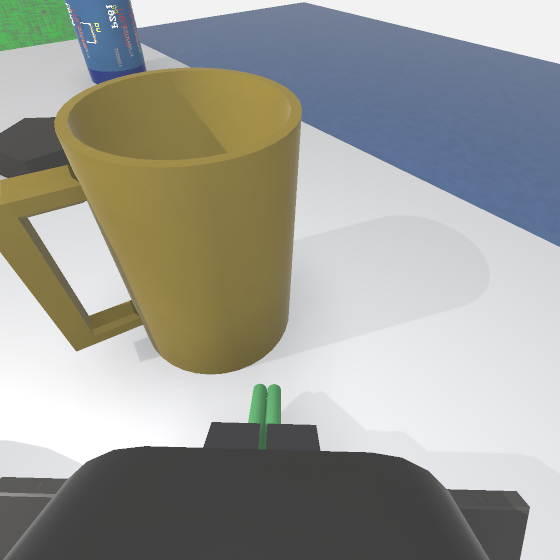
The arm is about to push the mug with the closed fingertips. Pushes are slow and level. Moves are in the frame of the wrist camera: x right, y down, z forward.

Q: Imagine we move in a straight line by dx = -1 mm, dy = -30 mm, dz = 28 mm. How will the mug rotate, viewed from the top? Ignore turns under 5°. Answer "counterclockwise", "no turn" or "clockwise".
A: counterclockwise
